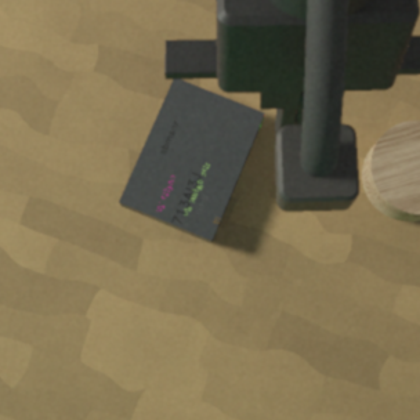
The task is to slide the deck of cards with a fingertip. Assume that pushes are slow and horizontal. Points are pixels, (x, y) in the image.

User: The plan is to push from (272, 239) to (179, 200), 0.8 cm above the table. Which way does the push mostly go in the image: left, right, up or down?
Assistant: left

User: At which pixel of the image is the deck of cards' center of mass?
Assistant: (192, 159)

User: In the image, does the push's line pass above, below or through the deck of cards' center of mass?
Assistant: Below it

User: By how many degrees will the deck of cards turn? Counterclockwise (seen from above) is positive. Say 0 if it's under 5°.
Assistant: -32
